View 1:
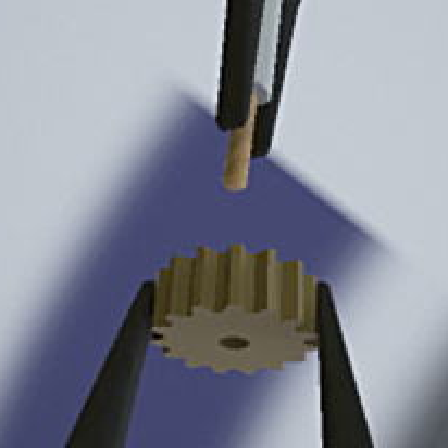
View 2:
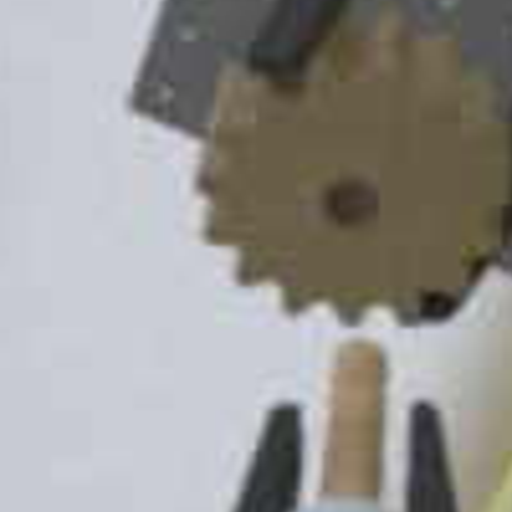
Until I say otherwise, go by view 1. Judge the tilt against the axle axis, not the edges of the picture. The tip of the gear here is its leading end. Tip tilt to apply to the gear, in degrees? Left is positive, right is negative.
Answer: -3°

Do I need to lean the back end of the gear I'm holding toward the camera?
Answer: No.

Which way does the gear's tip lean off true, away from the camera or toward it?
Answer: Away

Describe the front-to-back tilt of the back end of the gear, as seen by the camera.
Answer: Leaning toward the camera

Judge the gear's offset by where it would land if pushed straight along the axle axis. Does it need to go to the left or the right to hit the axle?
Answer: left

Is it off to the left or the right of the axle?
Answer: right
